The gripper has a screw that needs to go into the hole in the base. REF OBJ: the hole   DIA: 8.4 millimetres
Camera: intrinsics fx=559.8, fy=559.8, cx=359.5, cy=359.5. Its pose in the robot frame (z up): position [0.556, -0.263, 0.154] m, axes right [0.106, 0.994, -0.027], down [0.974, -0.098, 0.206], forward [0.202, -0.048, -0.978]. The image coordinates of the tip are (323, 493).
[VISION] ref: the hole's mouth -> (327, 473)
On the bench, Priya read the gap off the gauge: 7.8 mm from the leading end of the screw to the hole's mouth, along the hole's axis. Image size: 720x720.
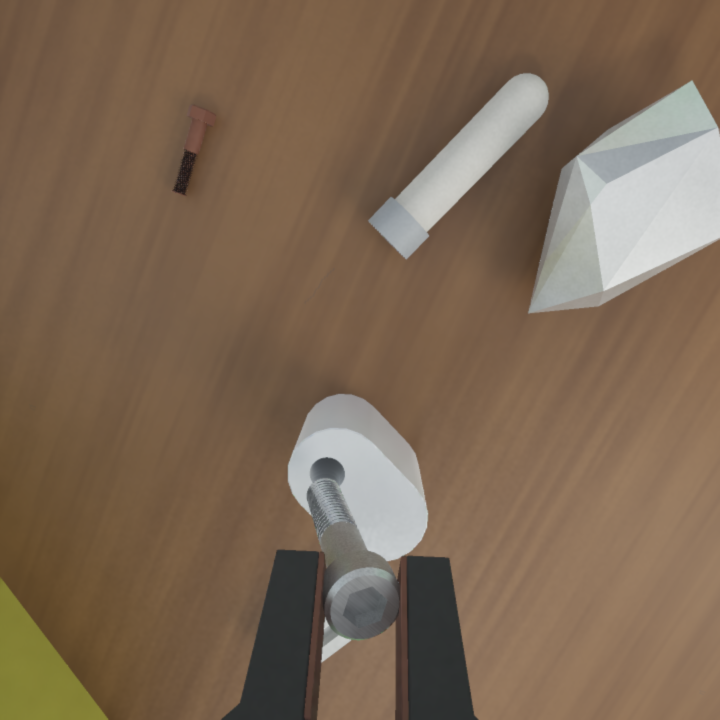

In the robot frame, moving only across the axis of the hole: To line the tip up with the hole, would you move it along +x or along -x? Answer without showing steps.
-x
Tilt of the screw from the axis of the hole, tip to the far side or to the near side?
Far side
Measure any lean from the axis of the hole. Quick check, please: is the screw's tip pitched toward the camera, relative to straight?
No
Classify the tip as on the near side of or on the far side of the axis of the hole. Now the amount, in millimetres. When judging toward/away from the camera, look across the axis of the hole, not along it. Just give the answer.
1.4 mm to the far side
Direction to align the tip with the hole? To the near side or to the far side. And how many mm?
1.4 mm to the near side
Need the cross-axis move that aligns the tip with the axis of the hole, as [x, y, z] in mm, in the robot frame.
[-1.3, 0.3, 0.0]
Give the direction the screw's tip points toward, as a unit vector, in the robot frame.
[-0.01, -0.24, -0.97]
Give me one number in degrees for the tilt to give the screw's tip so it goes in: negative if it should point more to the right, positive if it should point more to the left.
-14°
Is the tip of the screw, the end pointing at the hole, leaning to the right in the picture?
No
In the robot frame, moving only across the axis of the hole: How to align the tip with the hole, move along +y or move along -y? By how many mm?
0.3 mm +y
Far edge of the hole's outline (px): (323, 490)
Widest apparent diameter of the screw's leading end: 35 px
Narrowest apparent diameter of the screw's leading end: 31 px
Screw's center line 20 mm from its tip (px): (339, 538)
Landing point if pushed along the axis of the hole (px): (326, 479)
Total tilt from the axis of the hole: 14 degrees
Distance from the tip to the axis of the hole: 1.4 mm
